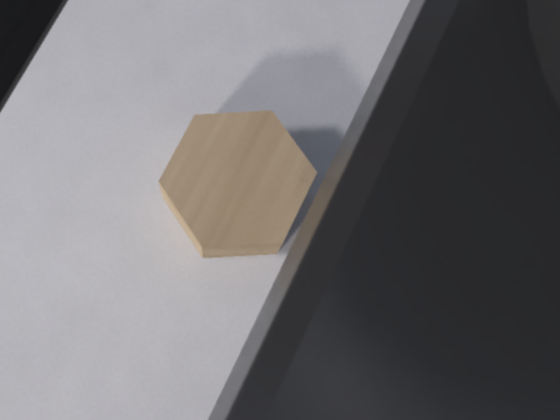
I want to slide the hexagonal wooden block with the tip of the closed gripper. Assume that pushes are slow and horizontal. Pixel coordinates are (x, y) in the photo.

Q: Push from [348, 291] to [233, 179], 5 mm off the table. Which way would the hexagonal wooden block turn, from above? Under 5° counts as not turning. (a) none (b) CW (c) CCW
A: a
